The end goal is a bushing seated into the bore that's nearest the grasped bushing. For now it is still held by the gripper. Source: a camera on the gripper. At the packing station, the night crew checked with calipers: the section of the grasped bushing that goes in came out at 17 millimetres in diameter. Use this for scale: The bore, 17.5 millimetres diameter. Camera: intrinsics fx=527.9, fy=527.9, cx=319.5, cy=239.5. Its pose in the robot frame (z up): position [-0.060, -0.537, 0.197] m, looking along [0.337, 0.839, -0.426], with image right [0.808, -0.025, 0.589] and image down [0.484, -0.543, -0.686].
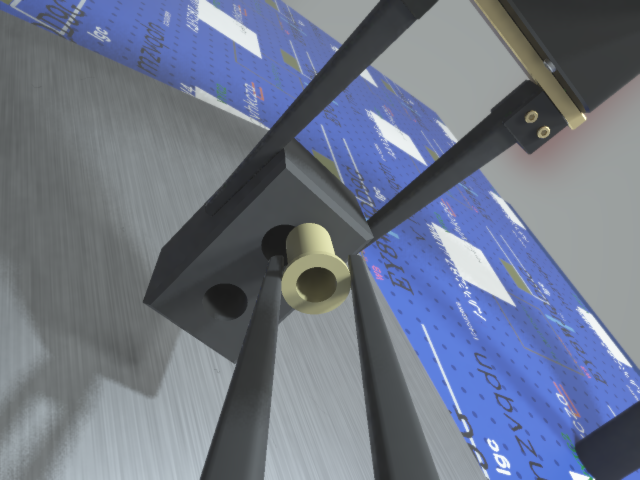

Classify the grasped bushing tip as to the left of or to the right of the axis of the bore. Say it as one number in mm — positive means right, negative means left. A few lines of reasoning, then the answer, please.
Tip at (308, 243), bore at (284, 245)
Gap along the axis ≈ 1.3 mm
Pushed straight in, it lands at (308, 242)
Its miss has a component of 23.9 px right
Scale that way ≈ 2.65 px/mm
Offset = 23.9 / 2.65 = 9.0 mm
Answer: 9.0
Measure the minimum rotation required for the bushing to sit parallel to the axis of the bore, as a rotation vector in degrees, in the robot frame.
[0, 0, 0]
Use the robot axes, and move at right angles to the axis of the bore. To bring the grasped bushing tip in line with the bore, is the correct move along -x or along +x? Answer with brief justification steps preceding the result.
Move right ≈ -9.0 mm, along [0.74, 0.09, 0.66]
Move to the far side ≈ 0.0 mm, along [0.67, -0.10, -0.73]
x: -9.0 × 0.74 + 0.0 × 0.67 = -6.7 mm
Answer: -x
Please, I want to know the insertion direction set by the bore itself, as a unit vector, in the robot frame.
[0.00, 0.99, -0.14]
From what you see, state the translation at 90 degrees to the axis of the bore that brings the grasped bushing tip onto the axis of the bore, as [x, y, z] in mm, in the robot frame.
[-6.7, -0.8, -6.0]
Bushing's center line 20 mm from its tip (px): (313, 269)
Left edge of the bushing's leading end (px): (286, 246)
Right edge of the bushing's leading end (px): (330, 240)
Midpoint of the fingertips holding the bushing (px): (315, 259)
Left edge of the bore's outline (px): (261, 248)
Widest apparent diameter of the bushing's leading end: 45 px
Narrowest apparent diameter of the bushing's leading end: 40 px
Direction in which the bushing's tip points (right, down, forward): [-0.11, -0.44, 0.89]
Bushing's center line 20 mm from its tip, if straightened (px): (313, 269)
